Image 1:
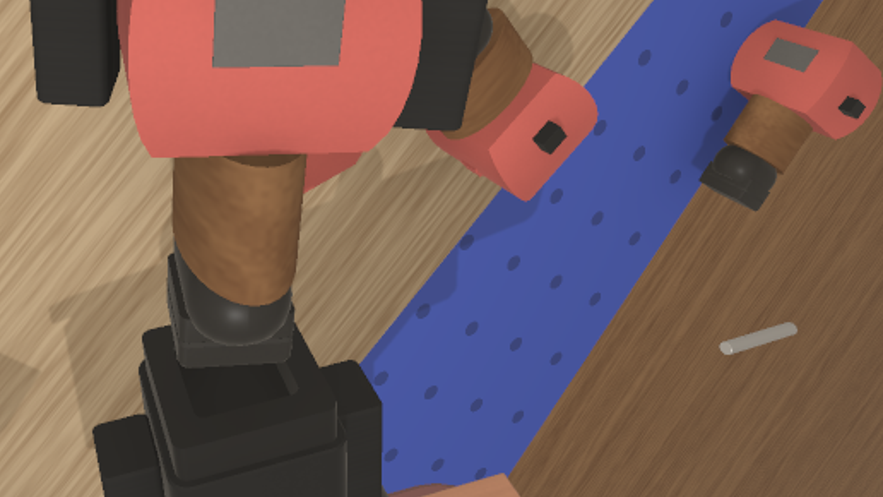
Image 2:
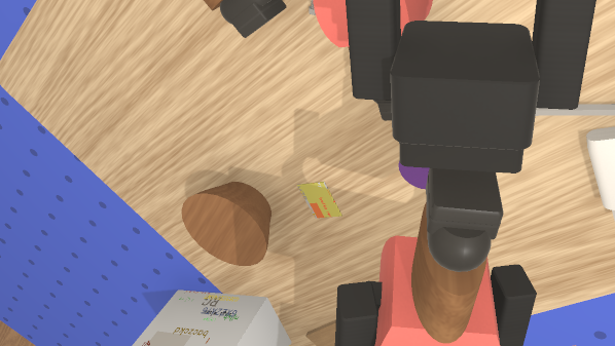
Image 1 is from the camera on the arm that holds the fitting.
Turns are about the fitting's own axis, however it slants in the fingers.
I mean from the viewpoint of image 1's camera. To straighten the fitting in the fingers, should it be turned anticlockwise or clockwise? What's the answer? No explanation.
Clockwise
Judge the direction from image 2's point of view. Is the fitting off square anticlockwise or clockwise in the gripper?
Clockwise
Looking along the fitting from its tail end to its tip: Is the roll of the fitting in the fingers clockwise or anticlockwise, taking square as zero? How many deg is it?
Anticlockwise, 13°
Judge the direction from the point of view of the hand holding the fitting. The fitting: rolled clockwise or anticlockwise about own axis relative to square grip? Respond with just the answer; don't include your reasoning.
Anticlockwise
